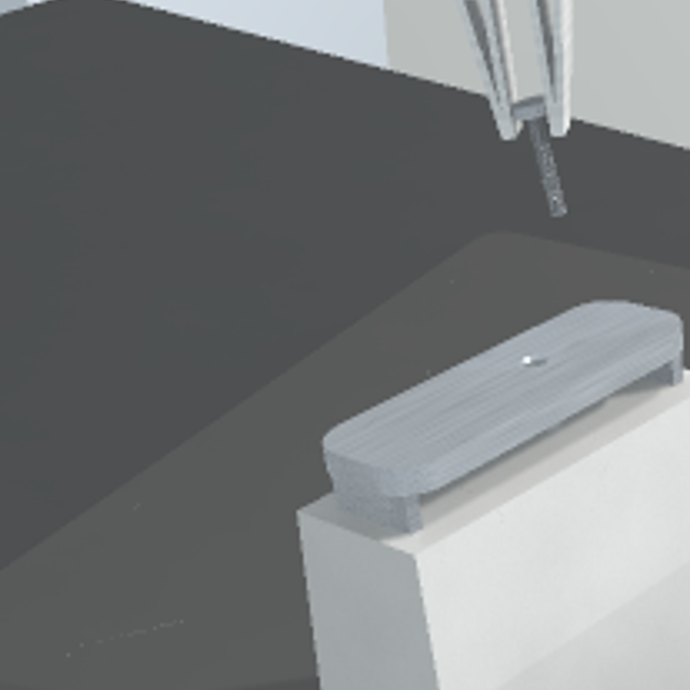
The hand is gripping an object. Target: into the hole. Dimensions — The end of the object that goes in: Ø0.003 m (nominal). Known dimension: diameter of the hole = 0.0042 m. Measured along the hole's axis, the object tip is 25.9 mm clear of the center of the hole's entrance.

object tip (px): (559, 213)
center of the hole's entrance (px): (534, 361)
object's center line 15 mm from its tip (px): (538, 135)
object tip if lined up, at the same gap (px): (516, 229)
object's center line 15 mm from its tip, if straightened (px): (549, 133)
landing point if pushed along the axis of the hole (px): (575, 344)
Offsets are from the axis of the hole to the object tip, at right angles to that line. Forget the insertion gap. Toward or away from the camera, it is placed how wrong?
Too far away from the camera
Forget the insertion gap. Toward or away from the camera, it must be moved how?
Toward the camera
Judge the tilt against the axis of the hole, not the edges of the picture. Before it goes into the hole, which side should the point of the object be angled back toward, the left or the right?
It should be angled back toward the left.
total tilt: 8°
